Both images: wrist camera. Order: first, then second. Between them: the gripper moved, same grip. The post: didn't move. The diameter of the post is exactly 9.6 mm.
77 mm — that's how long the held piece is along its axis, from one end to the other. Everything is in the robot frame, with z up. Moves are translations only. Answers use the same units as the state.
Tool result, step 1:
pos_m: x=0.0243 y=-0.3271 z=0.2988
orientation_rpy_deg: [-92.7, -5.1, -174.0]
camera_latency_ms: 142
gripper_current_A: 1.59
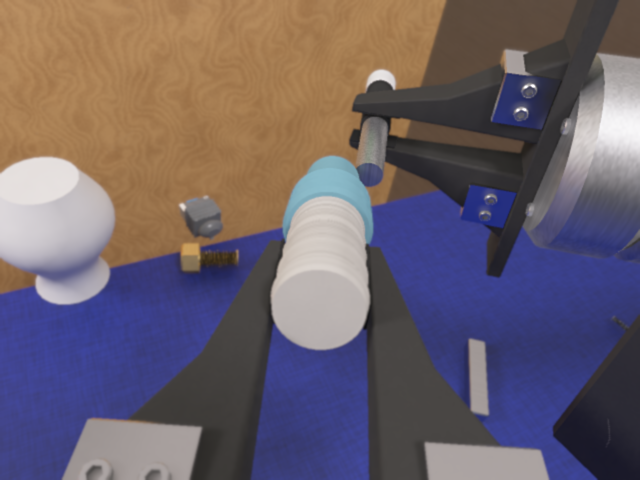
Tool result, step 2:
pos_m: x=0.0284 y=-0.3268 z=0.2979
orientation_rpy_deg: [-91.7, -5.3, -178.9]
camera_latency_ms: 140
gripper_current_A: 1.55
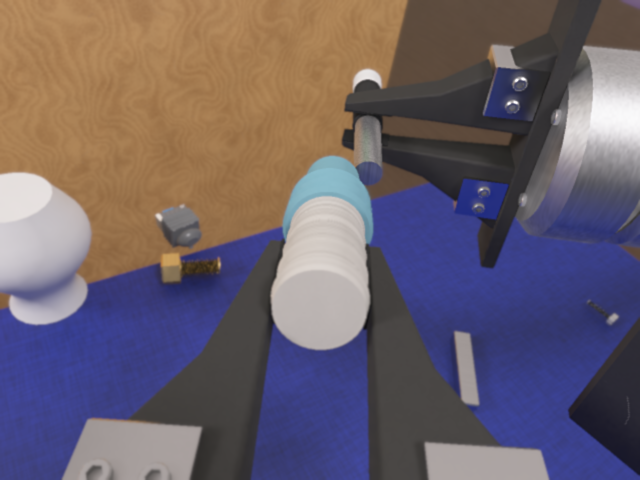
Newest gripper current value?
1.55 A
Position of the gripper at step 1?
x=0.0243 y=-0.3271 z=0.2988
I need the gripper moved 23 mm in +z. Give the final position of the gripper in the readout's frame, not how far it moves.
x=0.0284 y=-0.3268 z=0.3209
